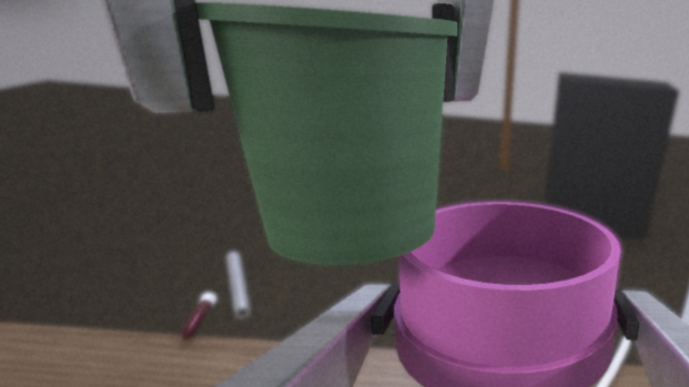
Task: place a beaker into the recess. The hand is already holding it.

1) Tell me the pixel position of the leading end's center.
(355, 230)
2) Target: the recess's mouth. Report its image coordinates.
(510, 236)
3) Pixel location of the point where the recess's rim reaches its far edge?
(498, 204)
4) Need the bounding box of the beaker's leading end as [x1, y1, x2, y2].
[268, 205, 433, 264]
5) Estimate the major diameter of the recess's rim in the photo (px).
204 px
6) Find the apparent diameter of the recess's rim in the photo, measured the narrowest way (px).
80 px
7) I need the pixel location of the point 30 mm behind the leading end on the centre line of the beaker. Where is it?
(340, 55)
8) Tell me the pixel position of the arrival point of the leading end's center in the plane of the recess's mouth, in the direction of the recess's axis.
(357, 251)
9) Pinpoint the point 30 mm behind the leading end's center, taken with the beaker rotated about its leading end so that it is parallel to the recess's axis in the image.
(340, 55)
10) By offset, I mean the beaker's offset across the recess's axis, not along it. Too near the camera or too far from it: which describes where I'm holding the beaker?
Too near the camera.
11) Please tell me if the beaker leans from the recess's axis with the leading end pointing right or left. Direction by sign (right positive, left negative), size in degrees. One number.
0.0
